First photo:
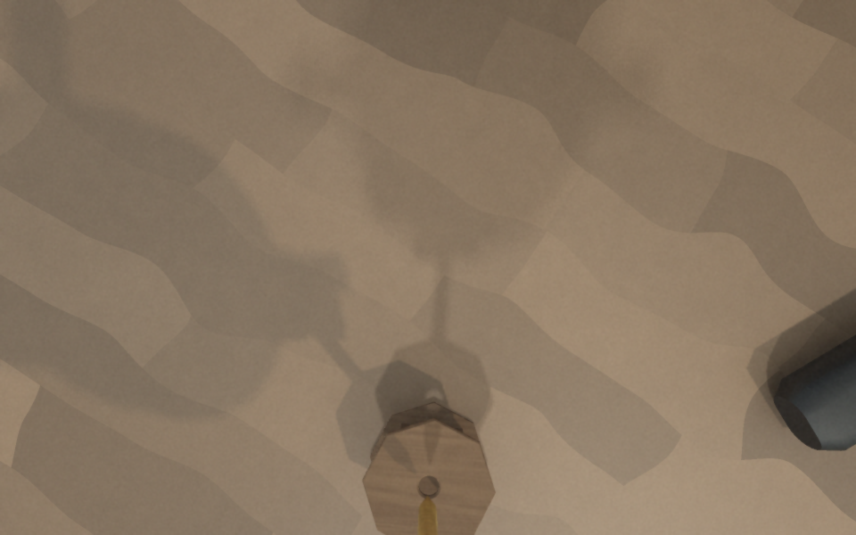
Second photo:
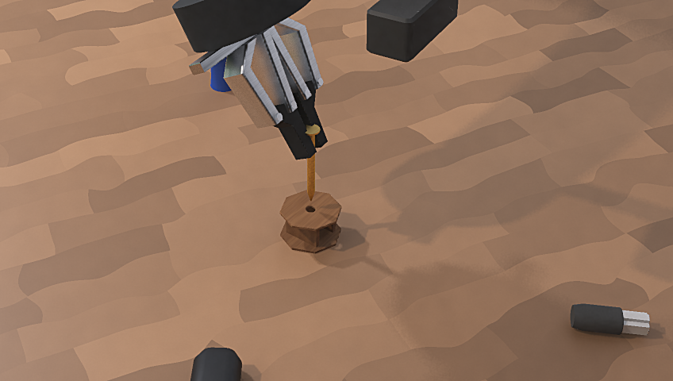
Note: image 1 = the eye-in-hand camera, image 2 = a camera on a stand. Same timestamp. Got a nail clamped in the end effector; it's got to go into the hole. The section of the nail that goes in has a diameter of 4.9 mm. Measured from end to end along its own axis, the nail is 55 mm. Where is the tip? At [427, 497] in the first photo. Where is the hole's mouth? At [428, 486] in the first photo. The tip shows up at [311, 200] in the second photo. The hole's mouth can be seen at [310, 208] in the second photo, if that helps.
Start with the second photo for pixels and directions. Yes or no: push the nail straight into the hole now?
Yes. It's lined up and straight, so slide it straight in.
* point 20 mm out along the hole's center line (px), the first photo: [429, 521]
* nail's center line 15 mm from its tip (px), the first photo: [427, 524]
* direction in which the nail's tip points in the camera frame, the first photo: [0.00, 0.03, 1.00]
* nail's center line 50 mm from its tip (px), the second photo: [311, 136]
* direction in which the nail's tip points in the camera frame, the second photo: [-0.01, 0.78, 0.63]
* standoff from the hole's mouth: 6.3 mm
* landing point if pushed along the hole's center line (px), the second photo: [311, 208]
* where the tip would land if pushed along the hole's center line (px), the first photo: [427, 487]
